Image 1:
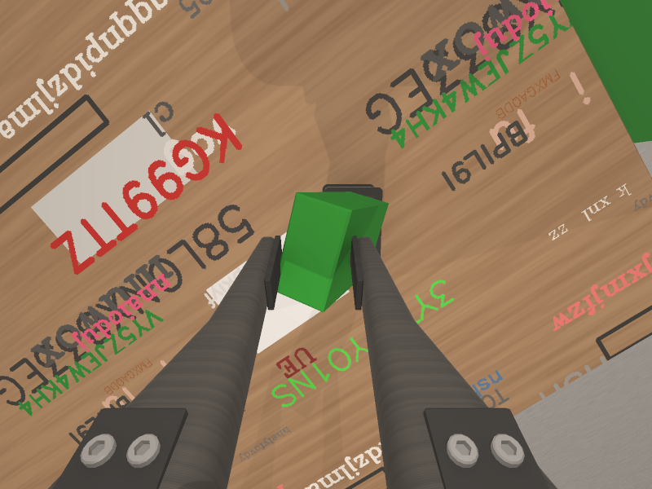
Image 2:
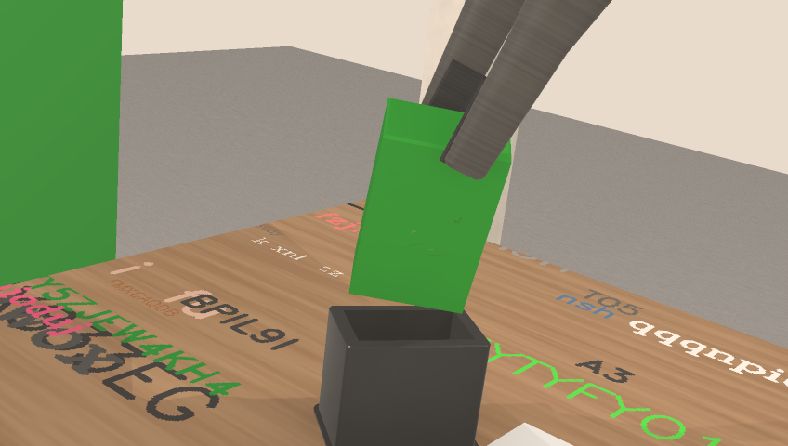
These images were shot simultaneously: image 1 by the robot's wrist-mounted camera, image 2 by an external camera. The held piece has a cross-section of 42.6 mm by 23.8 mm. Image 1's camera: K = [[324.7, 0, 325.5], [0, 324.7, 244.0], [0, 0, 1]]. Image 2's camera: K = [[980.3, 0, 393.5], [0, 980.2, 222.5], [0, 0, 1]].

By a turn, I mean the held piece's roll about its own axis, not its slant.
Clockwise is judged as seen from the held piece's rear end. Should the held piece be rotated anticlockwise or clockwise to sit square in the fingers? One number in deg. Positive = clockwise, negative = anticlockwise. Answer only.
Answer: -16
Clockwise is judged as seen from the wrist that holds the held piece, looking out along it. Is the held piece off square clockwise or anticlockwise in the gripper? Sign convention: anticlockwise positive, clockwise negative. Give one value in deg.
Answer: -16
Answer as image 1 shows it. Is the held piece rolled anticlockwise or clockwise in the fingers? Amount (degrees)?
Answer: Clockwise, 16°
